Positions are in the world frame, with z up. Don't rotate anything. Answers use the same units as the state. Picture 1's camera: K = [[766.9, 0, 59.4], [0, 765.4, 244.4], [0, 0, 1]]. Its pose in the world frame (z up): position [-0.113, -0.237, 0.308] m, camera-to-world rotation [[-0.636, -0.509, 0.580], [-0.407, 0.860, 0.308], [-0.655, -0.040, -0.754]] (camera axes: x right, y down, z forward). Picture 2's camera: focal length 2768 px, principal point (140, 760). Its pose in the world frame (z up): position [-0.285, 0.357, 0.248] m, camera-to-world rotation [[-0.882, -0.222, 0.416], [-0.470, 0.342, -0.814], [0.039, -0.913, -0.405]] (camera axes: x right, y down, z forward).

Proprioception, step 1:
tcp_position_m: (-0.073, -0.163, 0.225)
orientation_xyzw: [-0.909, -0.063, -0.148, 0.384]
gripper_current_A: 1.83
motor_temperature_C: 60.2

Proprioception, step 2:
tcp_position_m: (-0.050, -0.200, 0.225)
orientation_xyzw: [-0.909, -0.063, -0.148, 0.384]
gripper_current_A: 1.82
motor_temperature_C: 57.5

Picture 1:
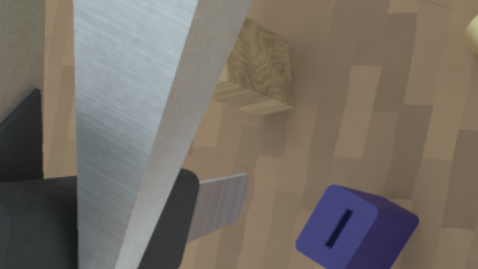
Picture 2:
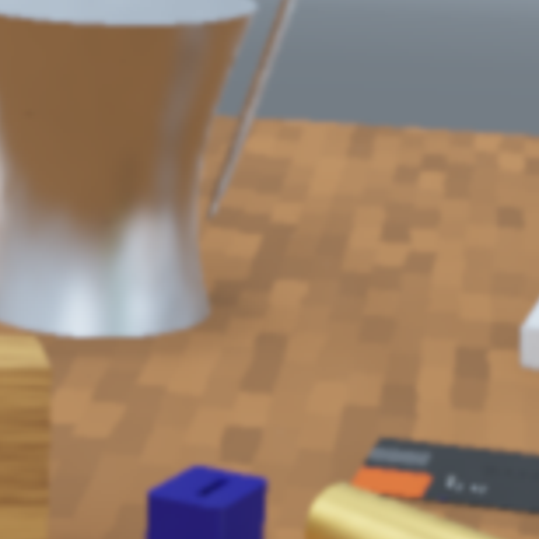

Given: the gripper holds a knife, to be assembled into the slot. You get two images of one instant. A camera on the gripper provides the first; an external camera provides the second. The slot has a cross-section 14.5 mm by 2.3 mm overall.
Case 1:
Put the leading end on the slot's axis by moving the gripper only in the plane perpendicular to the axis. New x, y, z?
(-0.056, -0.197, 0.225)

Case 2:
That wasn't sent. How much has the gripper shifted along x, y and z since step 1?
(0.023, -0.037, 0.000)

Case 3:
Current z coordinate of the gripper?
0.225
